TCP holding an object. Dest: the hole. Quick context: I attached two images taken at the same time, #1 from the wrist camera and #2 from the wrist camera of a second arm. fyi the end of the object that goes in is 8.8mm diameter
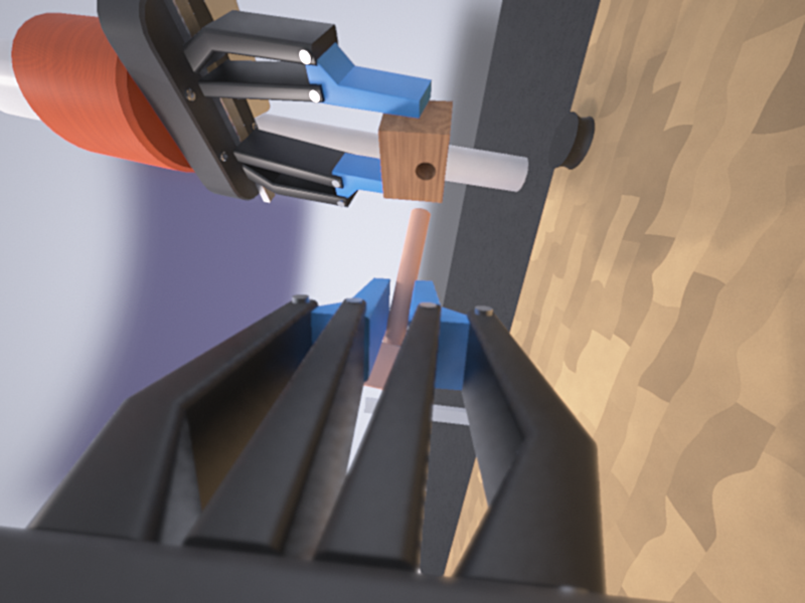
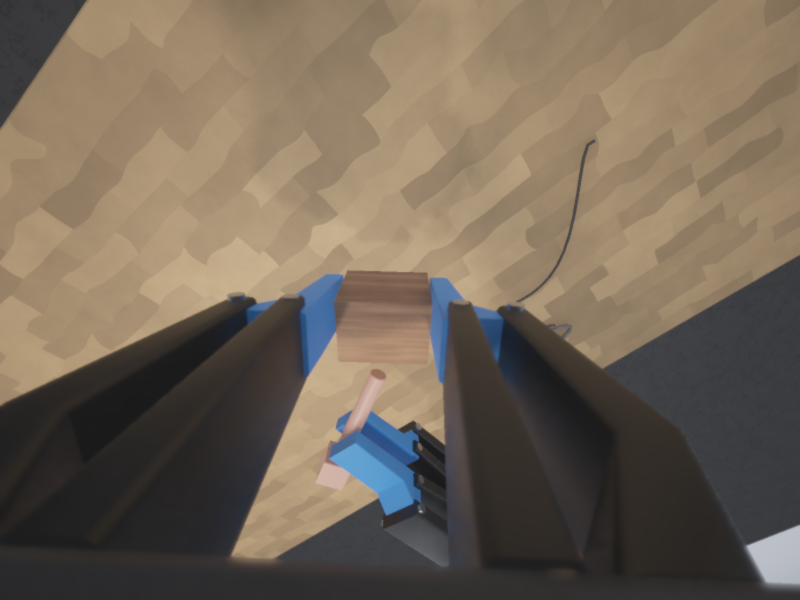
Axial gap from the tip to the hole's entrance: 24 mm
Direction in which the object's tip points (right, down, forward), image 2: [0.39, -0.85, -0.34]

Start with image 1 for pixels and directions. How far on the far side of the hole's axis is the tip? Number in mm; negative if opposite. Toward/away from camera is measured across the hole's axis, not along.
+3
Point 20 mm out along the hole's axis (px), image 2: (385, 367)
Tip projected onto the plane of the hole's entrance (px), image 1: (425, 177)
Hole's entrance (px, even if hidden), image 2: (385, 334)

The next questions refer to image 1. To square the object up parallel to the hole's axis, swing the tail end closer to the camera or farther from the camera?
Closer
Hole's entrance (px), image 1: (425, 171)
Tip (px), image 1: (420, 212)

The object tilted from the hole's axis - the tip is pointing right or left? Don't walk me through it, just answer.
Right

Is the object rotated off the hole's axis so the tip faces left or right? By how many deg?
Right, 4°
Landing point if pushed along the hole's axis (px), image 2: (378, 333)
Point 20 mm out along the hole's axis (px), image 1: (421, 200)
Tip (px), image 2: (378, 374)
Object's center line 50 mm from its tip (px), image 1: (397, 322)

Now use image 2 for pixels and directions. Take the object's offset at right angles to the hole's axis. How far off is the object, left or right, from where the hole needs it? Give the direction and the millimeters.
3 mm left
